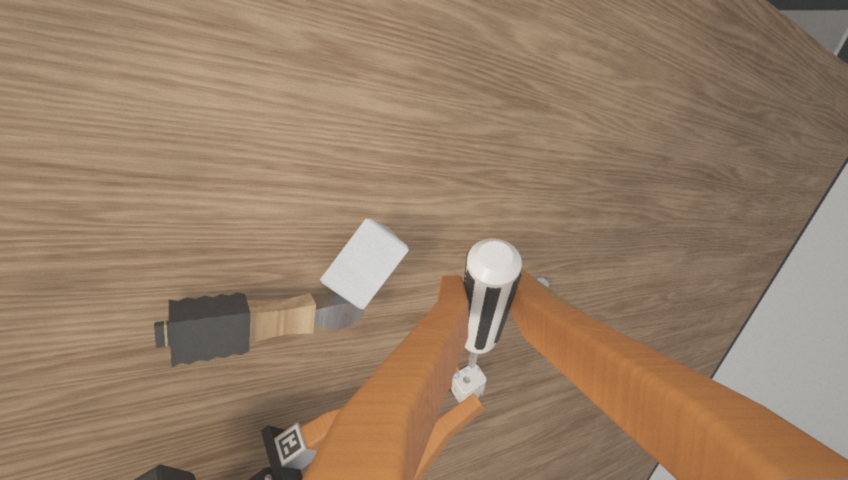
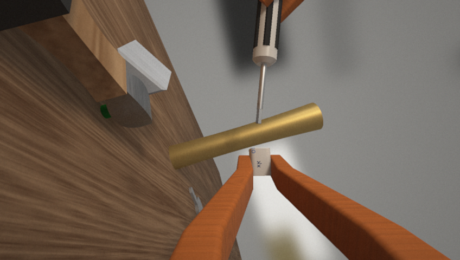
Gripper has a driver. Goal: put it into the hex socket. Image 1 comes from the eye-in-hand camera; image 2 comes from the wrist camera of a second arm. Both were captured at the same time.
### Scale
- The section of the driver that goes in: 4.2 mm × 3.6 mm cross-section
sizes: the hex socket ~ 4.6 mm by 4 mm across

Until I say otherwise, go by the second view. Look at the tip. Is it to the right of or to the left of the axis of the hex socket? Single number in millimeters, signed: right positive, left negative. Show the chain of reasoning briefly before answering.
Tip at [258, 123], hex socket at [259, 148]
Gap along the axis ≈ 16.9 mm
Pushed straight in, it lands at [259, 148]
Its miss has a component of 0.5 px left
Scale that way ≈ 1.5 px/mm
Offset = 0.5 / 1.5 = 0.3 mm
So: -0.3

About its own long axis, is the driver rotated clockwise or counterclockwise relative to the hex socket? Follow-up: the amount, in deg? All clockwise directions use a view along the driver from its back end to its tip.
Unclear from this view: somewhere between 38 deg clockwise and 5 deg clockwise. A closer look or another angle would help.

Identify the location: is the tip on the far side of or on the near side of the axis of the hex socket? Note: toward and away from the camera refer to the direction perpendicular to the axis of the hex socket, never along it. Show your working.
The second view: tip at [258, 123], hex socket at [259, 148]
The first view: tip at [471, 364], hex socket at [466, 379]
Let g be the gap along the axis, d the offset away from the second view's camera, and s the offset to the right in the second view
s ≈ -0.3 mm
In the second view it looks 16.8 mm out along the axis: 1.0 g - 0.05 d = 16.8
In the first view it looks 1.2 mm across the axis (right is positive): 0.81 d + 0.59 s = 1.2
Solving: g = 16.9 mm, d = 1.7 mm
So: far side

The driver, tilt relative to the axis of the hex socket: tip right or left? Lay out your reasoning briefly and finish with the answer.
Tip at [258, 123]
50 mm back along its center line: [265, 52]
If it were straight, that would be at [256, 55]
The difference has a component of 9.0 px right
At about 1.43 px/mm, that's 9.0 / 1.43 = 6.3 mm
Its back end leans asin(6.3 / 50) = 7° that way, so its tip points left
So: left

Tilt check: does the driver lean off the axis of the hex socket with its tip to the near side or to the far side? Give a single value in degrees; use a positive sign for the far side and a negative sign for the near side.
5

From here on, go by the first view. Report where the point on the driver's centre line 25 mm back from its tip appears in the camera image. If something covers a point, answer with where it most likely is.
[475, 349]

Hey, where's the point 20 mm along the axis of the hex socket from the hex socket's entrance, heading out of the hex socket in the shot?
[469, 363]

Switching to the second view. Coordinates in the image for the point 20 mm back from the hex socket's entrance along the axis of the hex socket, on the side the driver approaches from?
[258, 118]

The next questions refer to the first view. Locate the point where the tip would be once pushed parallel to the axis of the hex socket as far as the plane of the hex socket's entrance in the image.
[469, 378]

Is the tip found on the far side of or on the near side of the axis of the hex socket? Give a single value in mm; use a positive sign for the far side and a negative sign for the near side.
1.3
